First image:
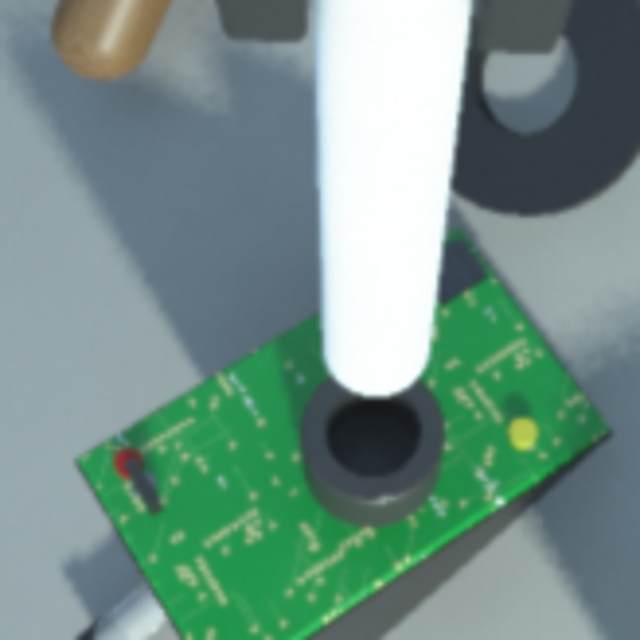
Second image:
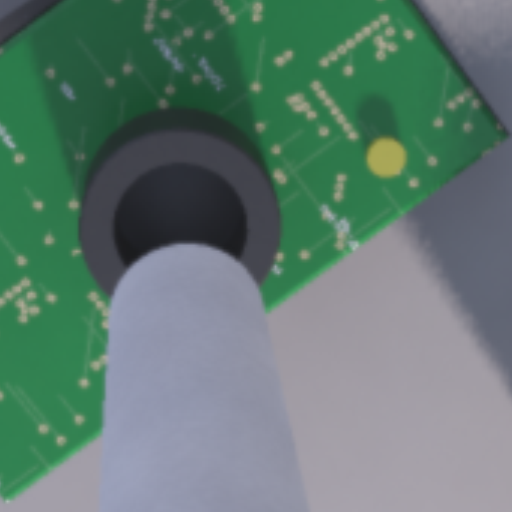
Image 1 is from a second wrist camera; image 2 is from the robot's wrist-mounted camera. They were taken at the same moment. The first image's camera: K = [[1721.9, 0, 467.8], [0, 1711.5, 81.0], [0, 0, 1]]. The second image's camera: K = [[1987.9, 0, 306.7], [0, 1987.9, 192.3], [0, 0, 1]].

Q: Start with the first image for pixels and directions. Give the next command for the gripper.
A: It's lined up and straight, so push it straight in.

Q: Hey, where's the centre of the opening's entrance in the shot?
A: x=373, y=430

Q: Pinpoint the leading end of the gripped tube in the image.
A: x=376, y=343

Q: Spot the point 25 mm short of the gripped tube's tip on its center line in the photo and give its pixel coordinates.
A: x=379, y=281

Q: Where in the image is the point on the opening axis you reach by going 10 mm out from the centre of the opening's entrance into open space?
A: x=373, y=412

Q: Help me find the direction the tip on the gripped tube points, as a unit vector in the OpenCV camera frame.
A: [-0.06, 0.49, 0.87]

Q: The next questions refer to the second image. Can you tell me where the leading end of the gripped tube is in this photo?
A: x=187, y=319

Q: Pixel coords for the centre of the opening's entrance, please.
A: x=180, y=228

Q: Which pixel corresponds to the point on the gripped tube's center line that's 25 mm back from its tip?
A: x=193, y=393

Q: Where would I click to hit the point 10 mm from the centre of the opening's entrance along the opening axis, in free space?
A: x=181, y=247

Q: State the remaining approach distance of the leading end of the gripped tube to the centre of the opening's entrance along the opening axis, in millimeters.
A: 42 mm

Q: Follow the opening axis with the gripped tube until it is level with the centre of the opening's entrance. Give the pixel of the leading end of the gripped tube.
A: x=180, y=228

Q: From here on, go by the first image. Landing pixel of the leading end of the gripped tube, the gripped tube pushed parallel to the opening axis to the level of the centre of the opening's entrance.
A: x=373, y=430

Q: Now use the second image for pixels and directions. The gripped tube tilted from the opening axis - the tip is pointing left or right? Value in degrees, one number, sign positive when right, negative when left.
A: 0
